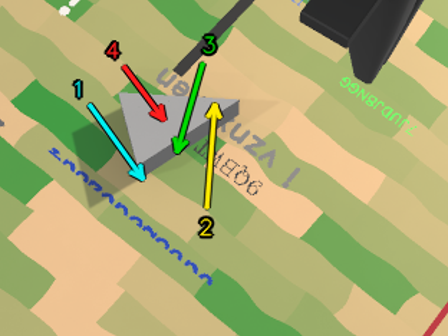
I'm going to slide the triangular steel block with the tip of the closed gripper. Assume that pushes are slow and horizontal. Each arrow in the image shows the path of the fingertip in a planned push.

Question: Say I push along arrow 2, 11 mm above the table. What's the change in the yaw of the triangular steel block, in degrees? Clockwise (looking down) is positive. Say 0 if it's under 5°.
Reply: -21
